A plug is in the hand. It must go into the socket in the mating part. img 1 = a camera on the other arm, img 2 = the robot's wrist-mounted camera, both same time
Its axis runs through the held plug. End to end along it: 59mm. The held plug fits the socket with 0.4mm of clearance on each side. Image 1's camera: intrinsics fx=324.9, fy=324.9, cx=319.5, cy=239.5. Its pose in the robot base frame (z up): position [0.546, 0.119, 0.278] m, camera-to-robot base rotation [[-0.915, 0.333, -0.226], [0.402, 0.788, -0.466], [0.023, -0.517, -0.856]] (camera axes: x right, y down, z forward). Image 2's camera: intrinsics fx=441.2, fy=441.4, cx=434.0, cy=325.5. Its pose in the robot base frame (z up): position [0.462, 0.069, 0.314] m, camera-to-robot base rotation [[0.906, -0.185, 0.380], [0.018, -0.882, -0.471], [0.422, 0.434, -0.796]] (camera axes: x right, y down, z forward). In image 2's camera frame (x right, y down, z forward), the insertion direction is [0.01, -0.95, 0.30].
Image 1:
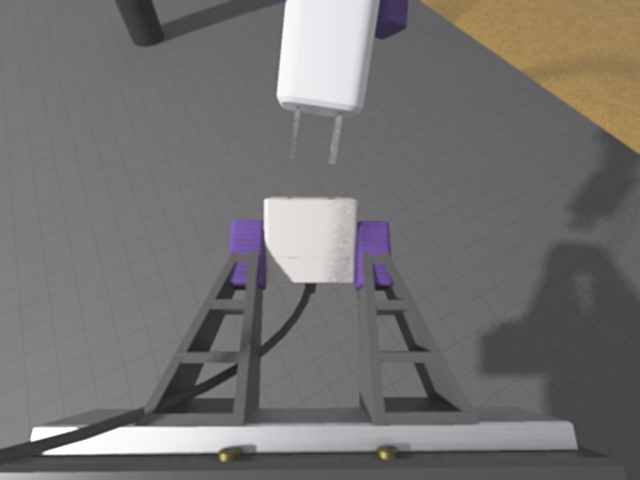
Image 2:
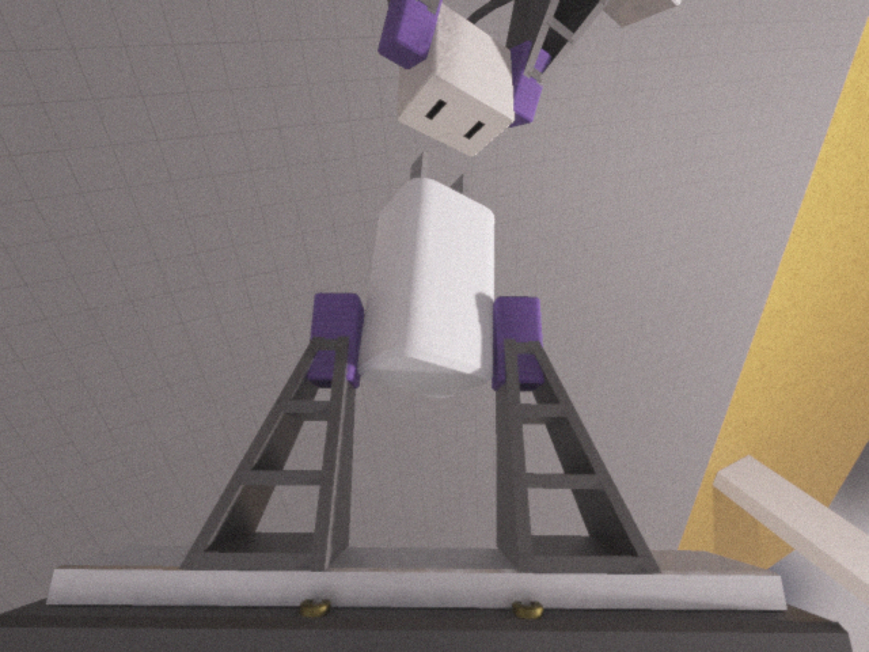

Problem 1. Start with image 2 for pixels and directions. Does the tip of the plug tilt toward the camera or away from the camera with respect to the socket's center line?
Away
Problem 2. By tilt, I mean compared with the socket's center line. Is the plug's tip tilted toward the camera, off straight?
No.
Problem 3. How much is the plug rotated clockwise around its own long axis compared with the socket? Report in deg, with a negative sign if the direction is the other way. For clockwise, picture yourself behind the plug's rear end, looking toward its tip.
-2
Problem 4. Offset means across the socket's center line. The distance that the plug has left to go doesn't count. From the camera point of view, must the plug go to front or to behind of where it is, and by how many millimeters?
To front, 5.2 mm
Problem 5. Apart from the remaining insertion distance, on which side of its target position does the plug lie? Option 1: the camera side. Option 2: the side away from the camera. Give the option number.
2
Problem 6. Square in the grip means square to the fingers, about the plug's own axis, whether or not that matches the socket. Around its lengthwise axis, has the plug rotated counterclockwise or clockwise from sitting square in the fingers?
Clockwise
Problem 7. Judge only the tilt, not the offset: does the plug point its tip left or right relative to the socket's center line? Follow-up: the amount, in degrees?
3° right
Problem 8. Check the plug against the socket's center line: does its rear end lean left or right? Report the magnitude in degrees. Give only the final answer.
3° left
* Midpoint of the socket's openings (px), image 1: [311, 198]
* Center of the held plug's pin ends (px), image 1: [312, 161]
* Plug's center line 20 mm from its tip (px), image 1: [320, 94]
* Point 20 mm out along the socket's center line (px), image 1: [311, 130]
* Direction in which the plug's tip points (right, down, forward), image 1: [-0.13, 0.96, 0.24]
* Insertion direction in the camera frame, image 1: [-0.01, 0.99, 0.16]
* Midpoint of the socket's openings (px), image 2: [455, 120]
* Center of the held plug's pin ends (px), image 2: [439, 169]
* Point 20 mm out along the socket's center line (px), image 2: [455, 184]
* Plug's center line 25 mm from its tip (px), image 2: [433, 245]
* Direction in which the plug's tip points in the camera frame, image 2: [0.06, -0.90, 0.43]
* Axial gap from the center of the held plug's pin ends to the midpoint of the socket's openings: 11.5 mm
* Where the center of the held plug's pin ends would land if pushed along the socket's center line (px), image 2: [440, 134]
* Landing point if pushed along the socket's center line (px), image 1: [312, 197]
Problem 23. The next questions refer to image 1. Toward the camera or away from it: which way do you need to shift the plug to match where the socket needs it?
Toward
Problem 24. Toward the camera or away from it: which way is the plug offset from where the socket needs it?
Away
